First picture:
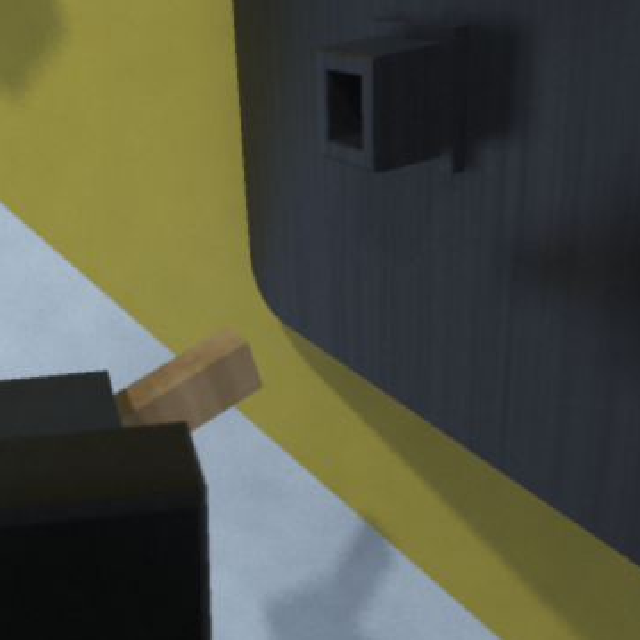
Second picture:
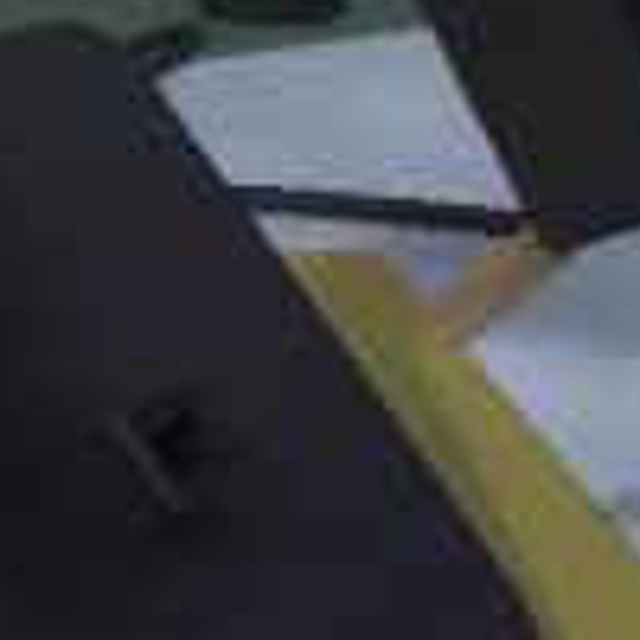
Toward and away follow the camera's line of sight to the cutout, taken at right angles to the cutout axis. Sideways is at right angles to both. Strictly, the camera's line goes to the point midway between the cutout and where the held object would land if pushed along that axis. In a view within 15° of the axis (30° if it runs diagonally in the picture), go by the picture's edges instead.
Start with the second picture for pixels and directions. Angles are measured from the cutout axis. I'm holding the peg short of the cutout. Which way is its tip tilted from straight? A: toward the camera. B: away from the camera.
A
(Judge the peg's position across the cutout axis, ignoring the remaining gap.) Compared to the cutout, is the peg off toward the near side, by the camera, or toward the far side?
Toward the far side, 33.0 mm.
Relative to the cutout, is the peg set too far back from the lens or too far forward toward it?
Too far back from the lens, 33.0 mm.
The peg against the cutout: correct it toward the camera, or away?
toward the camera
